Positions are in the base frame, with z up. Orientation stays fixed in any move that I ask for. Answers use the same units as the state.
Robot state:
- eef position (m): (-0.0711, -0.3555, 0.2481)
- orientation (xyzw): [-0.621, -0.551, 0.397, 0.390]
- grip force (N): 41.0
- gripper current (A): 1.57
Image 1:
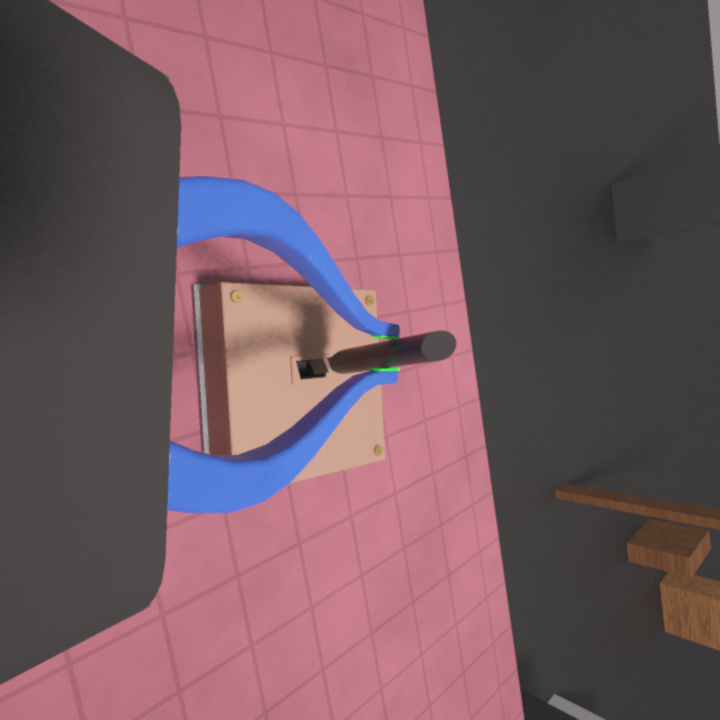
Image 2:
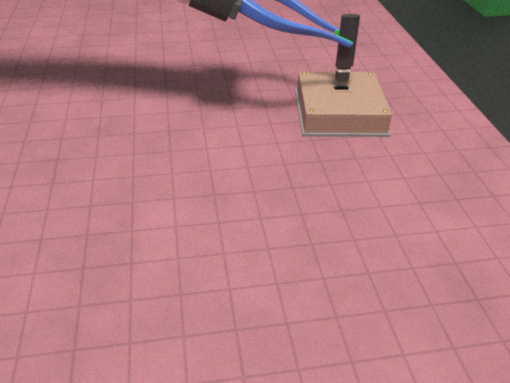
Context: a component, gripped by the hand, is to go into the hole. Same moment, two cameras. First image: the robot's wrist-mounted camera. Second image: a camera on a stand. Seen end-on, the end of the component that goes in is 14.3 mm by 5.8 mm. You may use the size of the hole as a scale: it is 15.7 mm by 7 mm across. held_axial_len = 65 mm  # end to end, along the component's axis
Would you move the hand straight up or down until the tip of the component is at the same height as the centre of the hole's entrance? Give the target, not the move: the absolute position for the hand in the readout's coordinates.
(-0.0711, -0.3555, 0.2408)
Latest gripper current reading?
1.57 A
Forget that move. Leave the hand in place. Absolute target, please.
(-0.0711, -0.3555, 0.2481)
